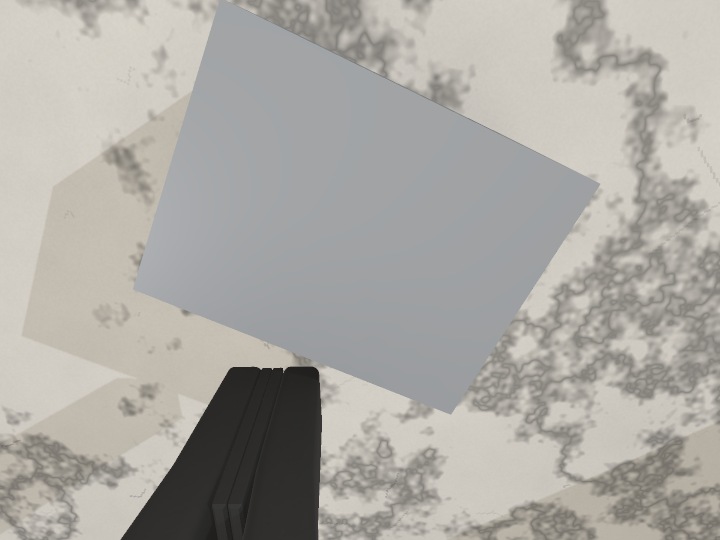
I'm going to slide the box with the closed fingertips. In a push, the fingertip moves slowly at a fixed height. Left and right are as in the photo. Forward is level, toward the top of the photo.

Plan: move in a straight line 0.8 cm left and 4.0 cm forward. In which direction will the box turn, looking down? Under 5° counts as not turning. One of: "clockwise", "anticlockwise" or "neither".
clockwise

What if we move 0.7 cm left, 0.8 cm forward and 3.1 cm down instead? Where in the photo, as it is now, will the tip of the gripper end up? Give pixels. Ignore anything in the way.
(268, 306)
